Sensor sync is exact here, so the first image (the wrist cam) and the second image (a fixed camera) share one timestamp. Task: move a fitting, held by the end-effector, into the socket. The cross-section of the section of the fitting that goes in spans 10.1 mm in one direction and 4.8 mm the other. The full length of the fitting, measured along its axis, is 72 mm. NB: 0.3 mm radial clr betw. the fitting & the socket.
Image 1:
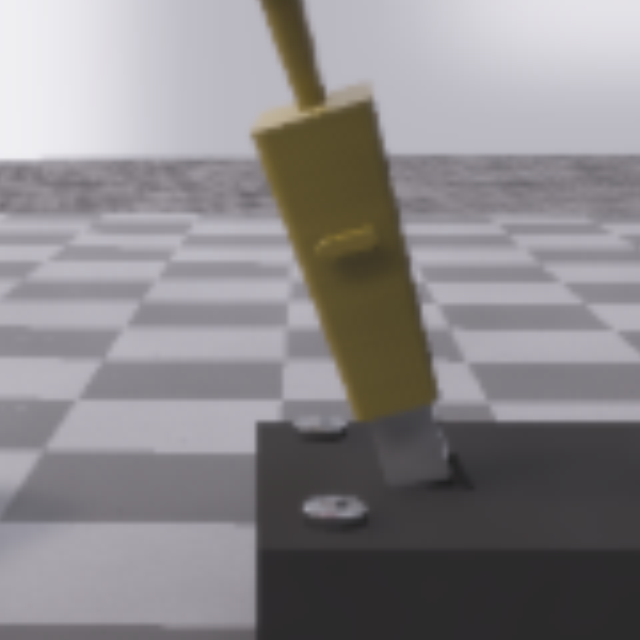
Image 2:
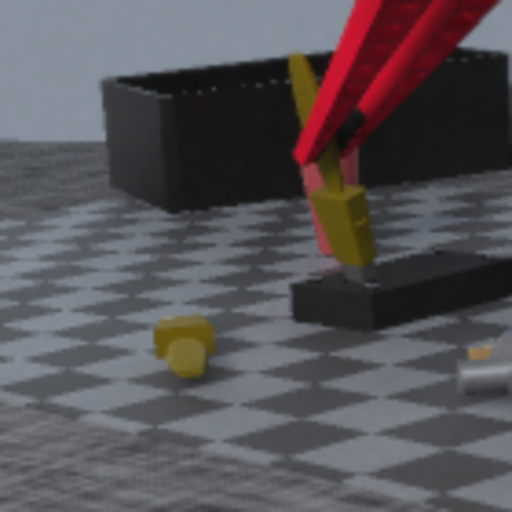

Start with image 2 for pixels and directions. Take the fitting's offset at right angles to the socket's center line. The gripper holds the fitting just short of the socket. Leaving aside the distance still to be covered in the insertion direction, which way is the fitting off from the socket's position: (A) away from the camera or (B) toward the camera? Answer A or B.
B

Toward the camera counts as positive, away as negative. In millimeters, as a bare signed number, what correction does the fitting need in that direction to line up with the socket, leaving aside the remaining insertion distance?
-2.5

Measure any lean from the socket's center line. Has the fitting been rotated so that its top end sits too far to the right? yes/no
no

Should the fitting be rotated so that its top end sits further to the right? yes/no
yes

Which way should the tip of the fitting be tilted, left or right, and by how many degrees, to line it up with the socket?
Left, 10.9 degrees

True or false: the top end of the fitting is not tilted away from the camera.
True
